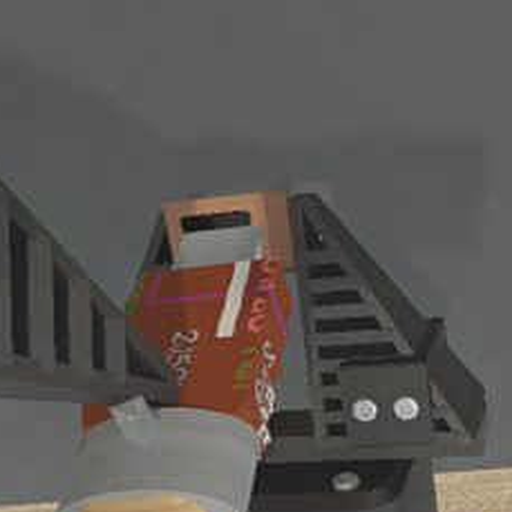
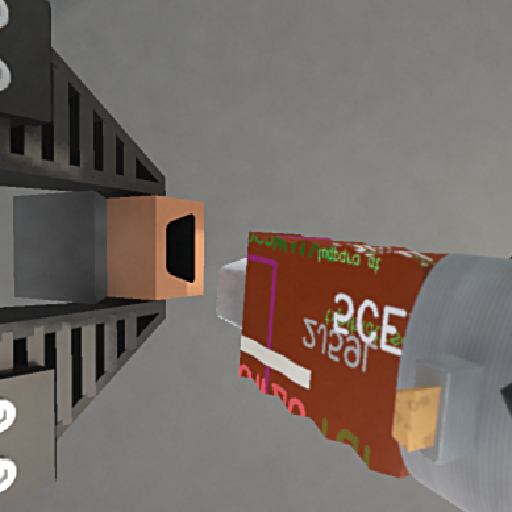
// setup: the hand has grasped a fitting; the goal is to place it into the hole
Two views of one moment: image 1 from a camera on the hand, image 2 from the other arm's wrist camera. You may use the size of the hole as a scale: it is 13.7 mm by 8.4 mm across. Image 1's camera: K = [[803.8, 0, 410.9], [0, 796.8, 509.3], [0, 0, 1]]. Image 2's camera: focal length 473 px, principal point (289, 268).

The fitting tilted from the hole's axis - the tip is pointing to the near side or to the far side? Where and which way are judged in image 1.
far side
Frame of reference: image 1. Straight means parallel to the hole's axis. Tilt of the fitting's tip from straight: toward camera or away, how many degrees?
Away, 4°
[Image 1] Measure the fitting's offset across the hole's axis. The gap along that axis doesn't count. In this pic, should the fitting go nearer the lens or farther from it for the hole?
Farther
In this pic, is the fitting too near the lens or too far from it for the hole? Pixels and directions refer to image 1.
Too near
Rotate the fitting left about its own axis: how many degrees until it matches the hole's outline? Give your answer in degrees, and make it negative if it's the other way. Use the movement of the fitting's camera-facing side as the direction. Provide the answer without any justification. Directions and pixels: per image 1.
0
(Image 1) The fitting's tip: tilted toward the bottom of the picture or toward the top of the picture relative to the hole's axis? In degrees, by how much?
up, 29°
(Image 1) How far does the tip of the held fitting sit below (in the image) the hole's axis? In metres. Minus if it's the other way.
+0.0021
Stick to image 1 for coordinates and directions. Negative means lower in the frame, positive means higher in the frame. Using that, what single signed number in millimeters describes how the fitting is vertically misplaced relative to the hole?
-2.1 mm
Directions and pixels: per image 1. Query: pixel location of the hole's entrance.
(218, 237)
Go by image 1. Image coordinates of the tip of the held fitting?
(229, 249)
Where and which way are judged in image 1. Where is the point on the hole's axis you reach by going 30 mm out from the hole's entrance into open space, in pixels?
(136, 251)
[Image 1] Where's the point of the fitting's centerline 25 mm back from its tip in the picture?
(200, 347)
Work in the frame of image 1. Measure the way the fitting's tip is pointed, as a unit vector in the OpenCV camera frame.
[0.02, -0.77, 0.64]
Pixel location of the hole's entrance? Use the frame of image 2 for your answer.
(181, 248)
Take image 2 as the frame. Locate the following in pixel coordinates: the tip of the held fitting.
(236, 291)
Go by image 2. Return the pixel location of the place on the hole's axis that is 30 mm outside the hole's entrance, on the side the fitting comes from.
(325, 249)
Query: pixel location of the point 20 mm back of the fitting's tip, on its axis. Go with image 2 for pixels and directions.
(301, 315)
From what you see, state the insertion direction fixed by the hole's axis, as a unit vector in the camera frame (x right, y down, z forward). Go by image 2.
[-0.88, -0.03, 0.48]
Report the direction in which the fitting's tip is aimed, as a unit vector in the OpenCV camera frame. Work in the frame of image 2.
[-0.54, -0.13, 0.83]
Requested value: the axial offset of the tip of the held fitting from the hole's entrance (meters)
0.0138 m
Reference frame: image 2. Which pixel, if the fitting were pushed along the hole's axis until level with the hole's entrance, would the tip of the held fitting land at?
(175, 287)
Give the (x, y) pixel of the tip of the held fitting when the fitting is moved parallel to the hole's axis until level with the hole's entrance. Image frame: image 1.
(258, 243)
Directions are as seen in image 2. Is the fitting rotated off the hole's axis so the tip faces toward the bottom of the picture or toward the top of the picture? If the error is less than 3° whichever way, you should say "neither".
up
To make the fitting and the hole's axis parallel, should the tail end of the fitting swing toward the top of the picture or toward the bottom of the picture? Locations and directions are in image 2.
up
